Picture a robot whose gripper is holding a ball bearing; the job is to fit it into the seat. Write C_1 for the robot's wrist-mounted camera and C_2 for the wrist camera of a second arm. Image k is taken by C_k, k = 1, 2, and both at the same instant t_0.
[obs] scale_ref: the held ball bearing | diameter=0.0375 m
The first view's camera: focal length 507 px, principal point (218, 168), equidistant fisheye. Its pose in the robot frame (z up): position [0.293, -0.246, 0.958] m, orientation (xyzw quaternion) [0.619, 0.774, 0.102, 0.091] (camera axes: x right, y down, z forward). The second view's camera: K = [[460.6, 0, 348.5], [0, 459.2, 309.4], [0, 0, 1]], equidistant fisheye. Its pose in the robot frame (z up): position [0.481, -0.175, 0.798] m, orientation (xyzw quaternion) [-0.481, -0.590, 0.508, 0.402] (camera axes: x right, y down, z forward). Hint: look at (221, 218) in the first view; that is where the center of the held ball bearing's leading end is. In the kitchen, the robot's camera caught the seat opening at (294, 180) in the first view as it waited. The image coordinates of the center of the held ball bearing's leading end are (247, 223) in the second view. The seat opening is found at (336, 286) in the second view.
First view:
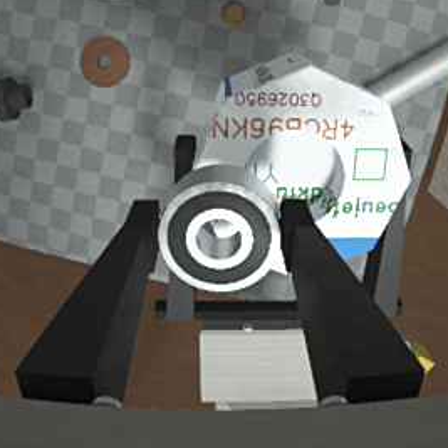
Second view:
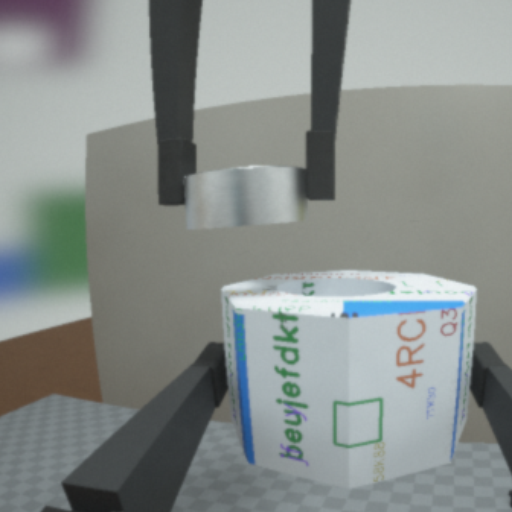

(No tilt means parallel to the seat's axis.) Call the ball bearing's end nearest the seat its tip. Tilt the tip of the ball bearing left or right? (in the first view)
Left

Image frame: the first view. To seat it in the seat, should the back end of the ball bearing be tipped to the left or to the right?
right

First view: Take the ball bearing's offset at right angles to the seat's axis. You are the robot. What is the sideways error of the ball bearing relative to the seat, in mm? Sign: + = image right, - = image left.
-27 mm

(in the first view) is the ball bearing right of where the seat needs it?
no

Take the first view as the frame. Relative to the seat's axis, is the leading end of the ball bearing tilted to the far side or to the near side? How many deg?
0°

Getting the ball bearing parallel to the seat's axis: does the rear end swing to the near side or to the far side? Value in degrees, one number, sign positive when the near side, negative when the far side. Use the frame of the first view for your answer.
0
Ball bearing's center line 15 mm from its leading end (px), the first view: (219, 238)
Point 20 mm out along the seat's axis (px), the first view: (302, 201)
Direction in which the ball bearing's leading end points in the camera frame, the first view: [0.05, -0.33, 0.94]
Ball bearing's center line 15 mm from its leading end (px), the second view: (245, 175)
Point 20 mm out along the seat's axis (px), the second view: (336, 223)
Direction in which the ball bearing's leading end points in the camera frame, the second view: [0.05, 0.97, 0.22]
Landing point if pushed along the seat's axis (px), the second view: (249, 289)
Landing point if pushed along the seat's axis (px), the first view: (221, 195)
